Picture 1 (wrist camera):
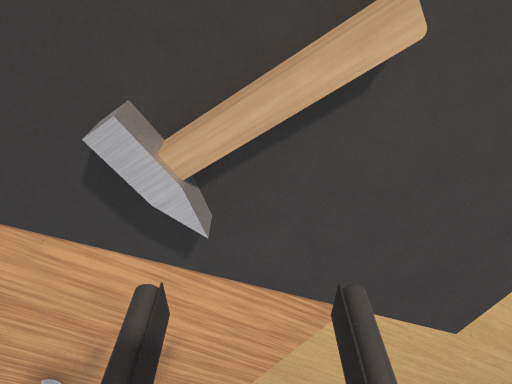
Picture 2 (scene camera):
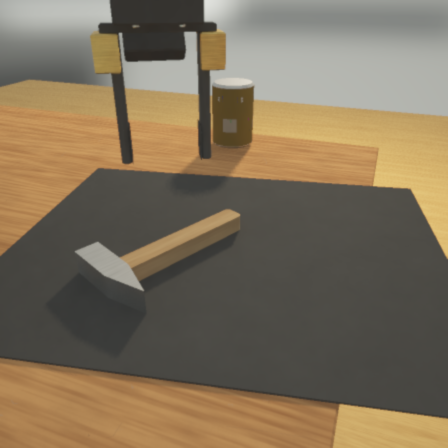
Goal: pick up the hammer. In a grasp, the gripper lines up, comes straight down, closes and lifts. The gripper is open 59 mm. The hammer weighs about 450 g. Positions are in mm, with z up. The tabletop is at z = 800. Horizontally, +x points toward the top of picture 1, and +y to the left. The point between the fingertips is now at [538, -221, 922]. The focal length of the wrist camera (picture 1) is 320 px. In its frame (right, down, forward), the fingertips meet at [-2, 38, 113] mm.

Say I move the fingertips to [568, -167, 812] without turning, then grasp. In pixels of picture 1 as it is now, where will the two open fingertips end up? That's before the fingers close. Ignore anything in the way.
[106, 103] and [208, 105]

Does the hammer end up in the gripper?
No

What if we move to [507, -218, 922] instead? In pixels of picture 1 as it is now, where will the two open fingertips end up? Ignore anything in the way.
[172, 346] and [316, 347]
